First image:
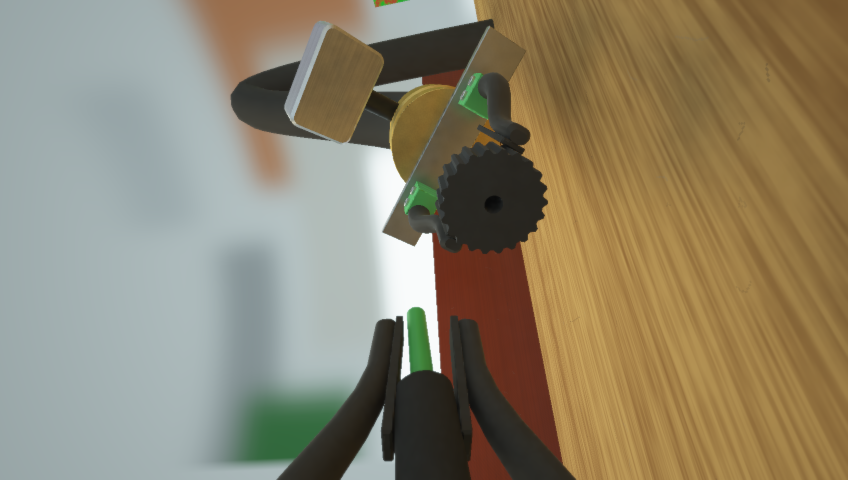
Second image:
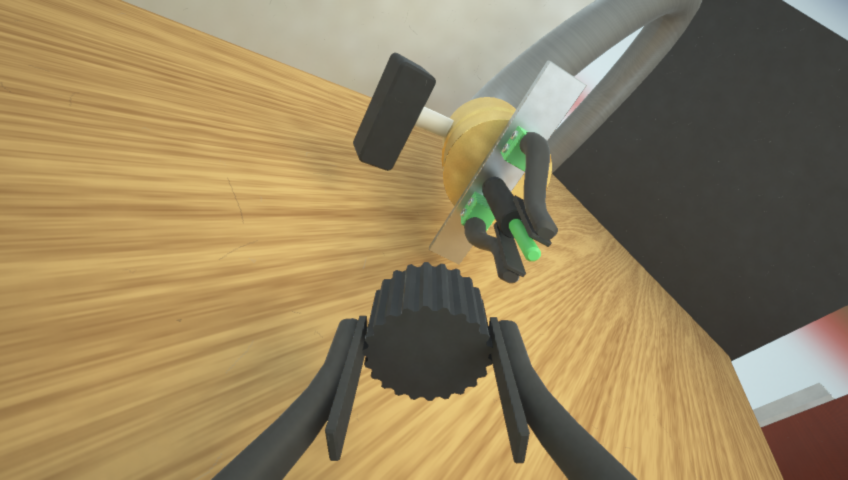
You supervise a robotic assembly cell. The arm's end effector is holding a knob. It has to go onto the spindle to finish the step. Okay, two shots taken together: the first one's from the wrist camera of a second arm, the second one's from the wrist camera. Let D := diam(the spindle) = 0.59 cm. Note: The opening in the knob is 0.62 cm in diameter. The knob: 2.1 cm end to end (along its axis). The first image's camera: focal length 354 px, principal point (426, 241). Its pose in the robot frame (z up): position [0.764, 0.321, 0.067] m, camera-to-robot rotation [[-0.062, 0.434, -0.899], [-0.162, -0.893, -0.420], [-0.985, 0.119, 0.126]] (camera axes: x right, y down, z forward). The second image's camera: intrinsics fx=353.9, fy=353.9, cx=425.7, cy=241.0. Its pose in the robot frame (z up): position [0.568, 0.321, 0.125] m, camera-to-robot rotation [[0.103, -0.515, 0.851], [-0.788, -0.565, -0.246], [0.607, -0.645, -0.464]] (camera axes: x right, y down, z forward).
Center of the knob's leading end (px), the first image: (493, 204)
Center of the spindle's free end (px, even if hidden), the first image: (415, 312)
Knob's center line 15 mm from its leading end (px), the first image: (485, 193)
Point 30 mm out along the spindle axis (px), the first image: (411, 266)
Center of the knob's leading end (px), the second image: (428, 308)
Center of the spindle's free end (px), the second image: (533, 255)
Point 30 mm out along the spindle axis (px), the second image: (562, 304)
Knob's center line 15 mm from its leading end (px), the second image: (427, 342)
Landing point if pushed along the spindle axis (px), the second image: (428, 280)
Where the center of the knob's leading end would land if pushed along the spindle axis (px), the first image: (510, 225)
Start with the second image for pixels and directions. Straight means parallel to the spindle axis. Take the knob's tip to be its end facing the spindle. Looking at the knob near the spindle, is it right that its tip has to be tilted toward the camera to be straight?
No
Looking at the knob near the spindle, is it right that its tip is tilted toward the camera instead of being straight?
Yes
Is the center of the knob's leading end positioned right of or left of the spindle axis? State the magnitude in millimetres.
38.8 mm left
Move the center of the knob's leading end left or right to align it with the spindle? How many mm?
38.8 mm right
